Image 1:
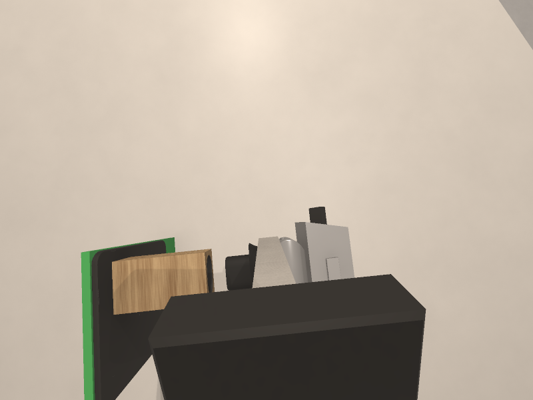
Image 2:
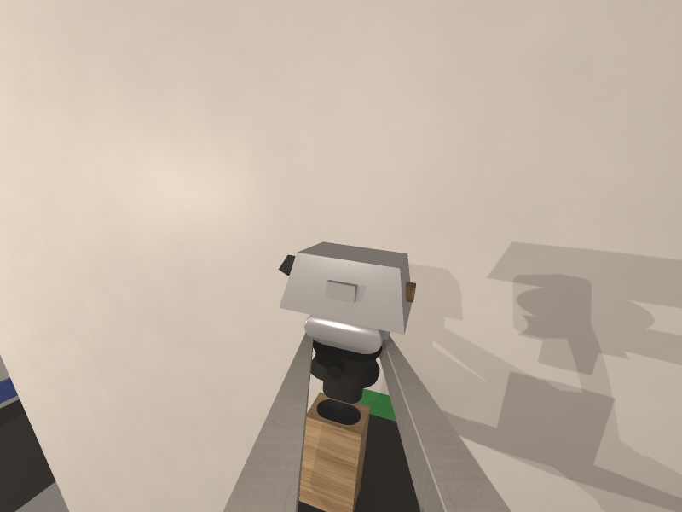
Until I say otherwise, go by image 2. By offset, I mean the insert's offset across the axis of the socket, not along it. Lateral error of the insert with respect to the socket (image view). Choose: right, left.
Right

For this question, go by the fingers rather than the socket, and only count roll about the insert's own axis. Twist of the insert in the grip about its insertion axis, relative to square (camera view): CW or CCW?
CW

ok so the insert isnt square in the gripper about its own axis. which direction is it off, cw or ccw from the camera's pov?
cw
